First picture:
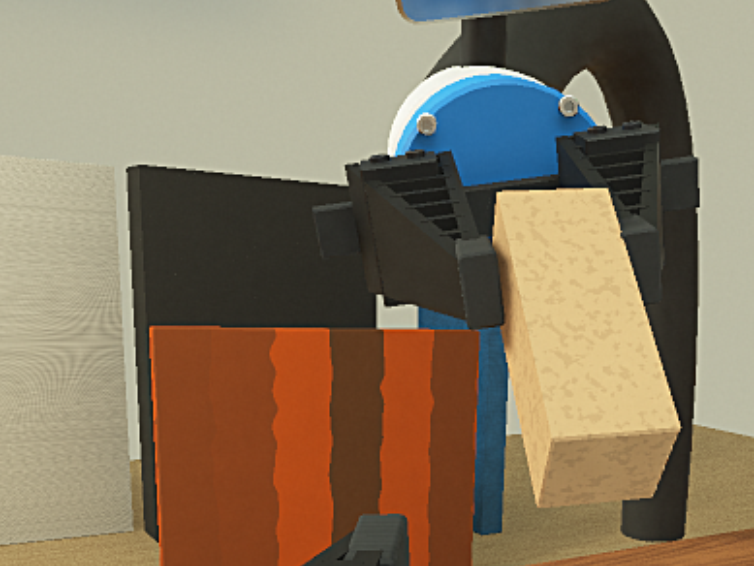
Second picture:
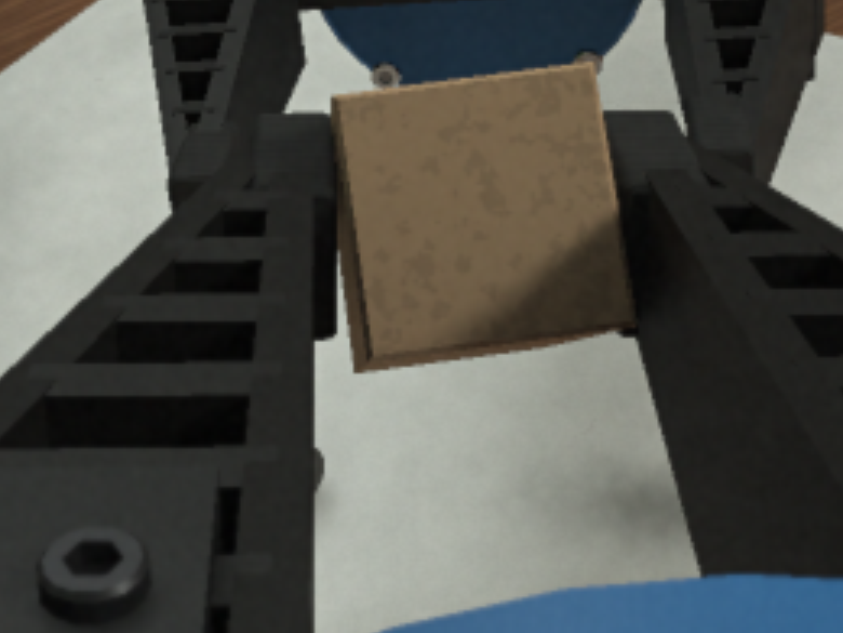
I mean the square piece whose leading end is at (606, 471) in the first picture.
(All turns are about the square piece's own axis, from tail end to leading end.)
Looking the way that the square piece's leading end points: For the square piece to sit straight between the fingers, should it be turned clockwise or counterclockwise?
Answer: Clockwise

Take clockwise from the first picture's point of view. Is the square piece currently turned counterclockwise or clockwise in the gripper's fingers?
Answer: Clockwise

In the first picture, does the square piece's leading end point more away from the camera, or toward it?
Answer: Toward

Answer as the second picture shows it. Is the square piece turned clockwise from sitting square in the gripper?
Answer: No
